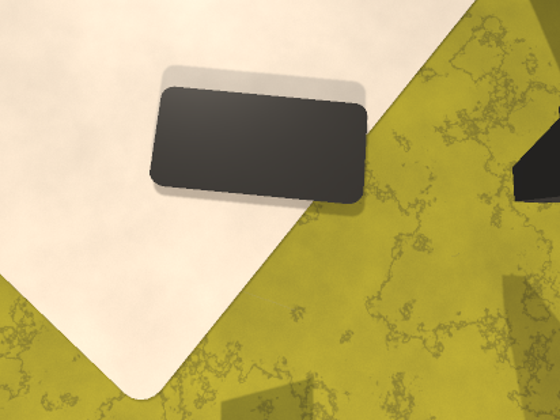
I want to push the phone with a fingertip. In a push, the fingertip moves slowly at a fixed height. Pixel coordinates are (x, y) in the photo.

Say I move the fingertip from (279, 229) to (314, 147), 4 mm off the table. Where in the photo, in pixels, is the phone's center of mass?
(260, 144)

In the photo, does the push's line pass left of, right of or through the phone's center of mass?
Right of it

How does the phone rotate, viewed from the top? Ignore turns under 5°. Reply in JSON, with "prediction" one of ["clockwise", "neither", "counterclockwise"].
{"prediction": "counterclockwise"}
